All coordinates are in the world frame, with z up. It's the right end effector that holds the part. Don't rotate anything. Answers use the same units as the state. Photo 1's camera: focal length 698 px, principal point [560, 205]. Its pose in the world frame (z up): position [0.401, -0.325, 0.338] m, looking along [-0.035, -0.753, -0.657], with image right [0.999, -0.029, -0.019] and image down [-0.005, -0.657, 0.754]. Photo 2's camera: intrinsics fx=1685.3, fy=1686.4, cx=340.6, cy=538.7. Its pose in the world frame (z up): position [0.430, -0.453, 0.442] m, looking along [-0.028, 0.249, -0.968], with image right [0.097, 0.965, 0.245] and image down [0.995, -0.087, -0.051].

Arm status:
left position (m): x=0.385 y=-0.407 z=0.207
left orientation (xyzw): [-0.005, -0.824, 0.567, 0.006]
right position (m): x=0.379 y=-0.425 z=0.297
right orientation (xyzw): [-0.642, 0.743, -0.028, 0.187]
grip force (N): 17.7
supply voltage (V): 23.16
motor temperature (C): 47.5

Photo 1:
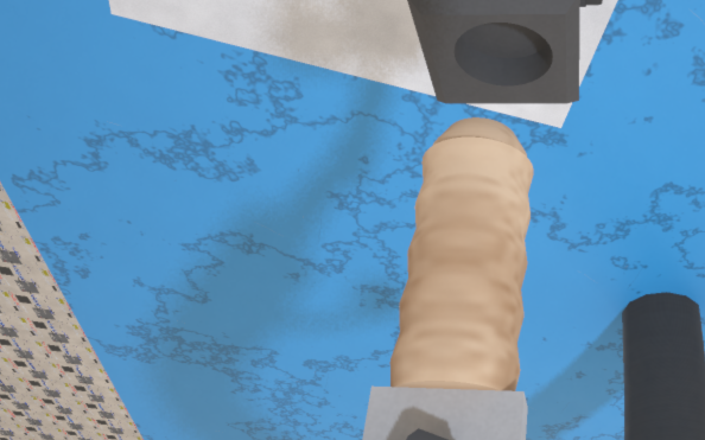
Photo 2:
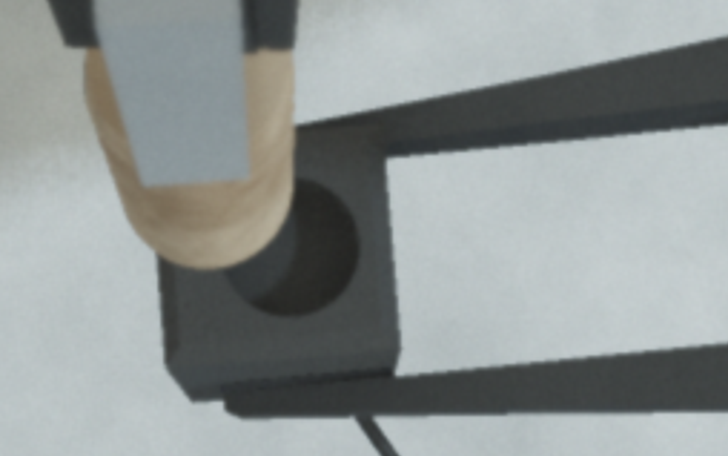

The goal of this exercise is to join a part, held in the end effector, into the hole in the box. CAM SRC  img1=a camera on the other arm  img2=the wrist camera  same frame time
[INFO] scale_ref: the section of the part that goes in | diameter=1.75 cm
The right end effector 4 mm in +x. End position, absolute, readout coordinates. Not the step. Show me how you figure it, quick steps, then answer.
Now at x=0.379 y=-0.425 z=0.297
Move by x=0.004 y=0.000 z=0.000
x: 0.379 + 0.004 = 0.383
y: -0.425 + 0.000 = -0.425
z: 0.297 + 0.000 = 0.297
=> x=0.383 y=-0.425 z=0.297
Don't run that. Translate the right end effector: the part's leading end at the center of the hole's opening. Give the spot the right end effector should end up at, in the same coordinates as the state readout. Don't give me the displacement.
x=0.383 y=-0.413 z=0.288
